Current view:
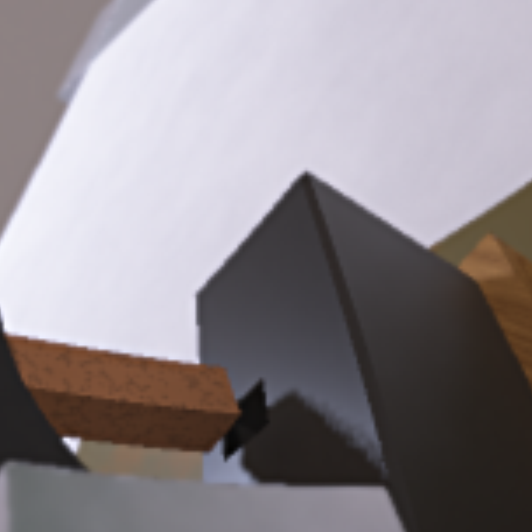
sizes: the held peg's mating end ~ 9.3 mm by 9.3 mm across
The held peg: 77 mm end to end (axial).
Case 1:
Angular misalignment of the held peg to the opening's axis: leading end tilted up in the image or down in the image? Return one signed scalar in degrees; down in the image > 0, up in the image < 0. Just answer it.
-18
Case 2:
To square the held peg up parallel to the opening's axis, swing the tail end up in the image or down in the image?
up
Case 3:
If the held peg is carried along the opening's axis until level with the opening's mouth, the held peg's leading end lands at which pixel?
[244, 423]
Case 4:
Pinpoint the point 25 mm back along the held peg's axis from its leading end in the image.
[59, 390]
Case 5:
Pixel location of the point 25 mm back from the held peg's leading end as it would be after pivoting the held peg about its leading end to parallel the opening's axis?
[77, 337]
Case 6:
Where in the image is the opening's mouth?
[243, 419]
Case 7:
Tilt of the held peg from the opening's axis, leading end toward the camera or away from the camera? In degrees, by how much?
away, 3°
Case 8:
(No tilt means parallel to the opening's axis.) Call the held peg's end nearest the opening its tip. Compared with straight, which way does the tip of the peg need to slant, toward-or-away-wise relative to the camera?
Toward the camera
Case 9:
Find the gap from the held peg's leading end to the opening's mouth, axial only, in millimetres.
5 mm
